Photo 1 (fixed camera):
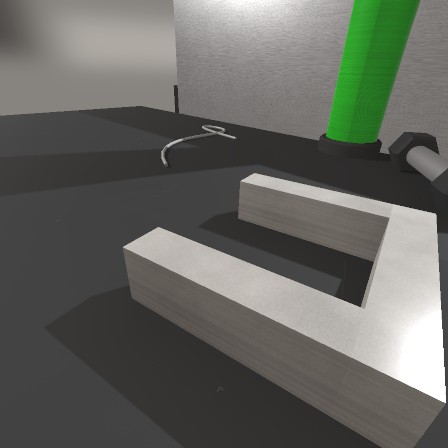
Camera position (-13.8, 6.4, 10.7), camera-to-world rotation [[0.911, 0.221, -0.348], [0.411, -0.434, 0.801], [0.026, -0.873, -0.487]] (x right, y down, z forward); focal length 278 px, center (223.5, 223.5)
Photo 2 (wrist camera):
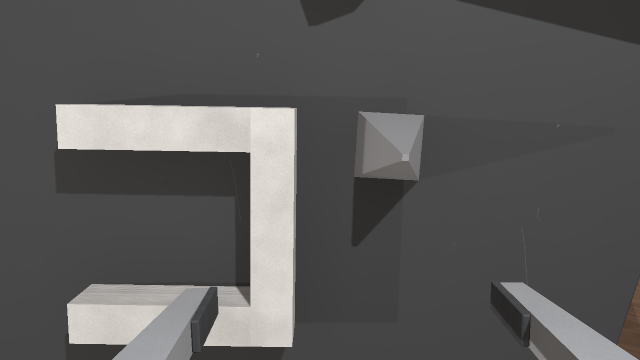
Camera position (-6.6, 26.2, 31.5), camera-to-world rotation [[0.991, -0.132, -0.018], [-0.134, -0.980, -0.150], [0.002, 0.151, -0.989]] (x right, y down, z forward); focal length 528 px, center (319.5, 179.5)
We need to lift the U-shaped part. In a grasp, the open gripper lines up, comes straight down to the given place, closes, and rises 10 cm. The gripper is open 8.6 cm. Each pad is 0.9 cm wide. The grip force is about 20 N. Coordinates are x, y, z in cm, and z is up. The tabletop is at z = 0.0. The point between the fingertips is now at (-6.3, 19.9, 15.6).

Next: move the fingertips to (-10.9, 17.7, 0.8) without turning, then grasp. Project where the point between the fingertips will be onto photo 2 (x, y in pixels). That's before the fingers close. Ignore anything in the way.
(267, 251)

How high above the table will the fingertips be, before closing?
0.8 cm

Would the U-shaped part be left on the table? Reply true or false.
false

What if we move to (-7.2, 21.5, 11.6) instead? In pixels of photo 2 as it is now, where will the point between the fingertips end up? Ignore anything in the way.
(320, 222)
